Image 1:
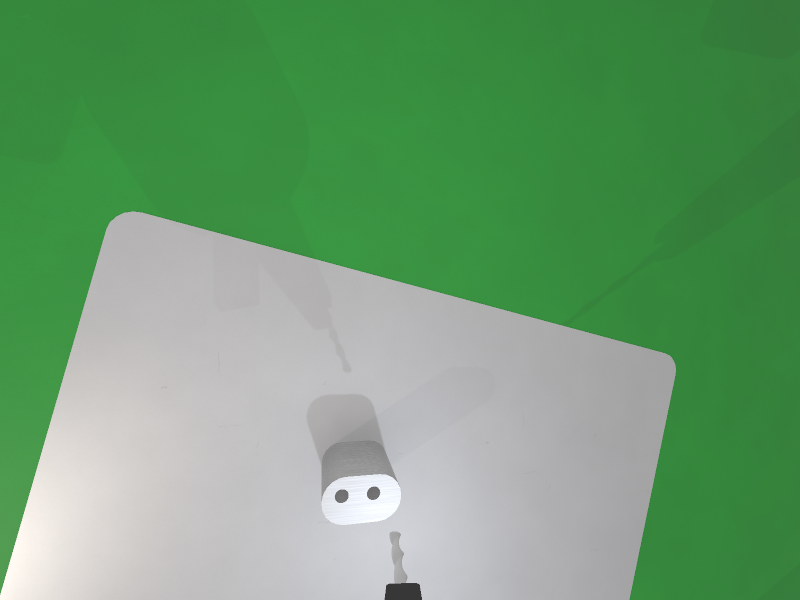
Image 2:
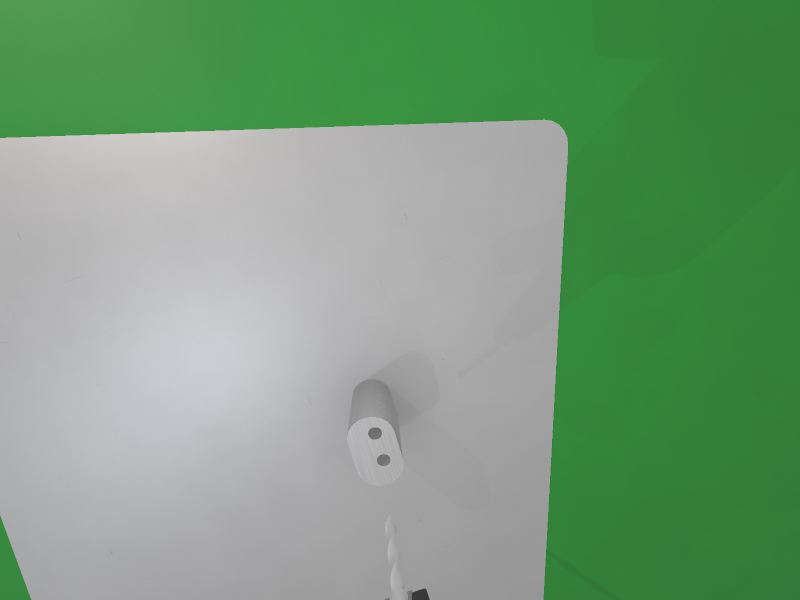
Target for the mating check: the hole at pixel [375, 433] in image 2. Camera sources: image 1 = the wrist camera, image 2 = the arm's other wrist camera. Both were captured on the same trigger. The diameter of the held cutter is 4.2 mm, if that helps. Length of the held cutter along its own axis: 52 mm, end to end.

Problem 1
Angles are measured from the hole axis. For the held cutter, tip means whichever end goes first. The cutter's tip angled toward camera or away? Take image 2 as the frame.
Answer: away
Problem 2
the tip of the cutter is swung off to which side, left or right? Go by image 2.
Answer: left
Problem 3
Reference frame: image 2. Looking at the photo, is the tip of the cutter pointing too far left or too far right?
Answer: It's pointing too far left.
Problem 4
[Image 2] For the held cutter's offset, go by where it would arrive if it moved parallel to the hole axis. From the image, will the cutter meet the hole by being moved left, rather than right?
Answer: Yes
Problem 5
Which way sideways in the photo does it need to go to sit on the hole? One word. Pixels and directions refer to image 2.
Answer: left
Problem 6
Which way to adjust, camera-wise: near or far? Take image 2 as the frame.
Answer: Near.
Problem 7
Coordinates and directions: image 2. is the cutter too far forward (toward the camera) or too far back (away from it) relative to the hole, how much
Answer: too far back, 17 mm
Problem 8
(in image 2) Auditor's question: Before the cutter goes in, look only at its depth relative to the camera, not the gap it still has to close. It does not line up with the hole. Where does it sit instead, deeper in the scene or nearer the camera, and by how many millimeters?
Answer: Deeper in the scene, 17 mm
